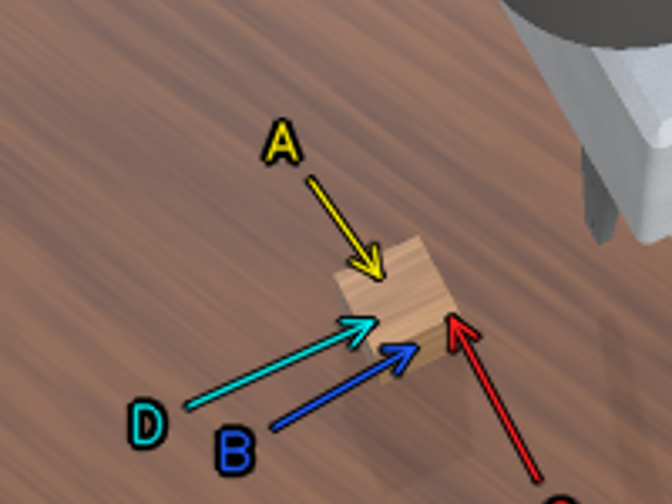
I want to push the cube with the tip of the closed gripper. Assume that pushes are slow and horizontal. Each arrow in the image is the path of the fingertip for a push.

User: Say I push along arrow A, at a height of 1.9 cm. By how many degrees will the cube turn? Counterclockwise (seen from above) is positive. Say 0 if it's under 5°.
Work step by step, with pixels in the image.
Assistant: The push goes from (310, 180) to (378, 275).
In the image, it goes mostly down.
The center of mass is at (399, 311). Projected to the push's height, it's at (398, 302).
The push's line passes through the center of mass.
Pushing down, through the center of mass, slides it with almost no turn.
Answer: 0
